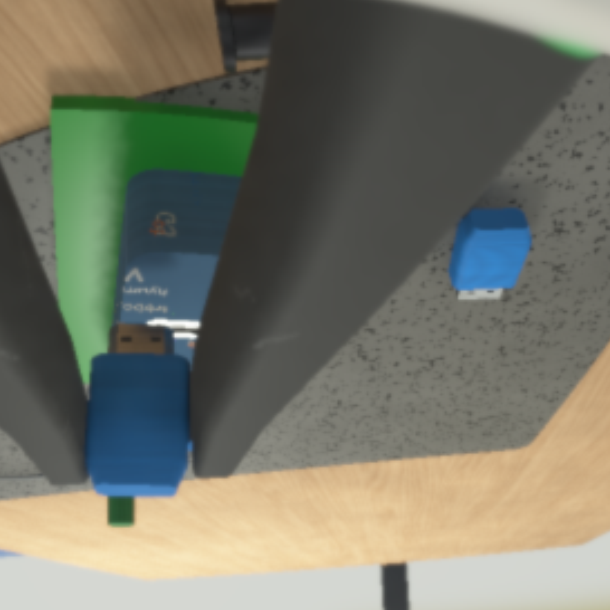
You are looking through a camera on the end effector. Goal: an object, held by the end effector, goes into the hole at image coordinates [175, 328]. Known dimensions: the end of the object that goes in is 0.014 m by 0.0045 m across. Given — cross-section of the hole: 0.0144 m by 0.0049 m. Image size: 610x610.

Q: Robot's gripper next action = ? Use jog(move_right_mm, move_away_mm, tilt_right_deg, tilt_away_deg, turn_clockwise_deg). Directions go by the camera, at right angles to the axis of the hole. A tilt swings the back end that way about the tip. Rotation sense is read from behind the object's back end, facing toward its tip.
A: jog(7.7, 15.5, 2, 5, 6)
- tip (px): (141, 328)
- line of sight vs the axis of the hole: 61 degrees
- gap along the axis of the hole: 8.5 mm
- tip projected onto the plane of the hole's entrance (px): (141, 296)
